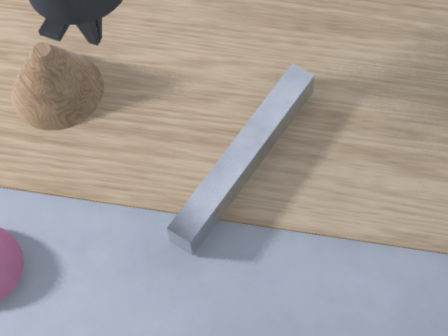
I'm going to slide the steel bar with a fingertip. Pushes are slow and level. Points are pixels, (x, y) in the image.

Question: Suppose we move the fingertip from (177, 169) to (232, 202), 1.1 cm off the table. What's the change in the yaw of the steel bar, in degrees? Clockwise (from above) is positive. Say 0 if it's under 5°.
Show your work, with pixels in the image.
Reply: In the image, it goes mostly right.
The center of mass is at (244, 155).
The push's line passes below the center of mass.
Pushing right, below the center of mass, turns it counterclockwise.
Answer: -19
